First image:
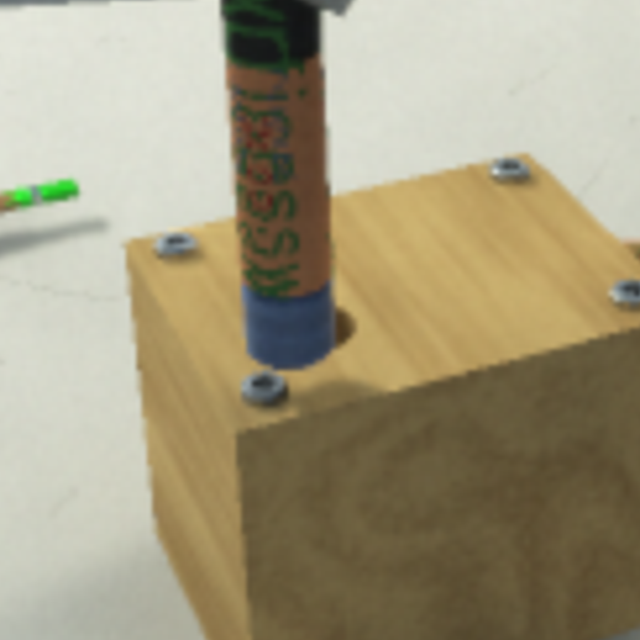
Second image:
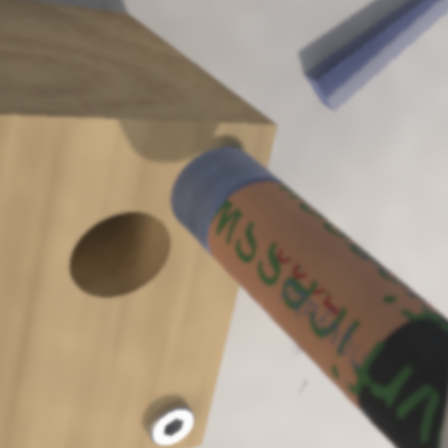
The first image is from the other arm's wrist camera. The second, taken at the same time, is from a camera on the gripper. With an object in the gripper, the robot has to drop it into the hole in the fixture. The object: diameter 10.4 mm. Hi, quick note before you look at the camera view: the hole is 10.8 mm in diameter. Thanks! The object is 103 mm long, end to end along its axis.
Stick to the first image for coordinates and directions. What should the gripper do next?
Shift the object 2.6 mm to the right and 11.9 mm away from the viewer. Then guide it straight in.
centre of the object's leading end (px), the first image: (291, 350)
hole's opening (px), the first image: (312, 328)
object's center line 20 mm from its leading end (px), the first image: (282, 197)
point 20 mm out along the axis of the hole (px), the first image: (304, 183)
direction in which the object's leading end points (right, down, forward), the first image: [0.01, 0.87, 0.49]
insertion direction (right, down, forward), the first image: [0.01, 0.87, 0.49]
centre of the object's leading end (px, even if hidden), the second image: (213, 186)
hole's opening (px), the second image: (122, 255)
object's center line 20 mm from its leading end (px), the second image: (303, 269)
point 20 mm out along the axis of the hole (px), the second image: (197, 347)
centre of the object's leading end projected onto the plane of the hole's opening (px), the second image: (195, 169)
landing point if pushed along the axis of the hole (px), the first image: (293, 385)
